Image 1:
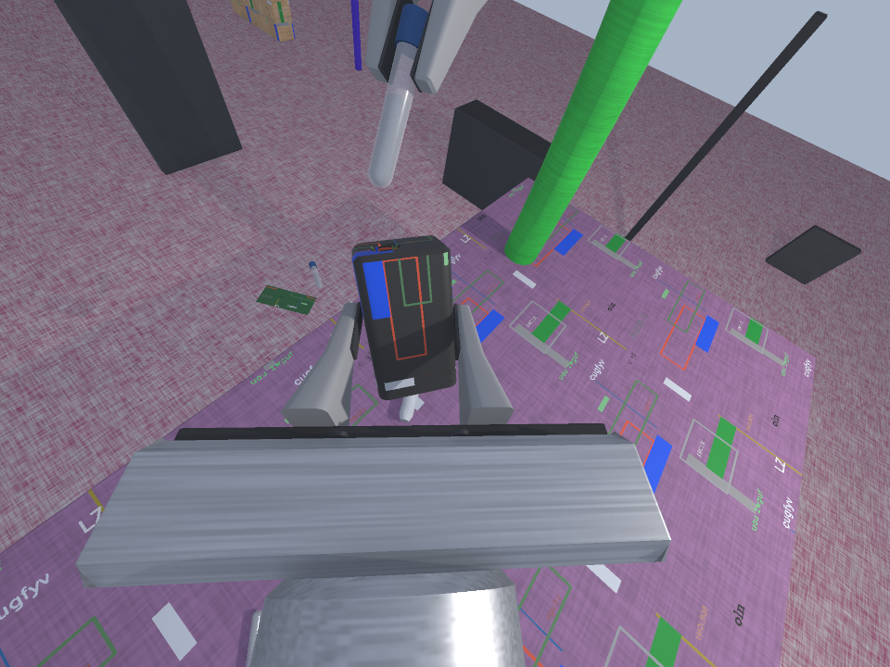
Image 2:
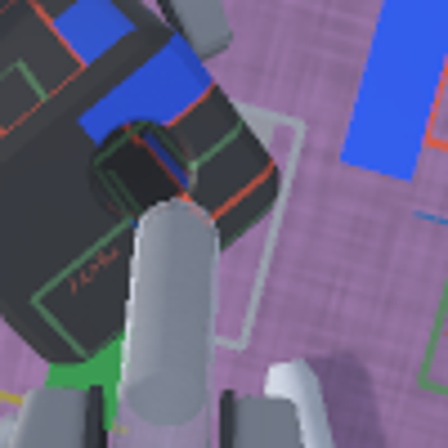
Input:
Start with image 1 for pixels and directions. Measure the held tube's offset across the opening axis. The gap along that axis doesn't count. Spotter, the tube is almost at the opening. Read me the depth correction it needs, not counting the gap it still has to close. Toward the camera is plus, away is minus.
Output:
-2 mm
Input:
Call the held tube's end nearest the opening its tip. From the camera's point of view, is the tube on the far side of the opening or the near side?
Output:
The near side
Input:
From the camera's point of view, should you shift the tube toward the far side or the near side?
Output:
The far side
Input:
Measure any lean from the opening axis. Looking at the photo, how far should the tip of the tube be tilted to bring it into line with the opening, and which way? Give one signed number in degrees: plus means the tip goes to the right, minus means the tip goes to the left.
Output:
23°
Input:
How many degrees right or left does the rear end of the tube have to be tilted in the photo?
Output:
23° left.
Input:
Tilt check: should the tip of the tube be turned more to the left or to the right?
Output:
right
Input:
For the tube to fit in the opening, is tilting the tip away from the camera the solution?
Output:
Yes
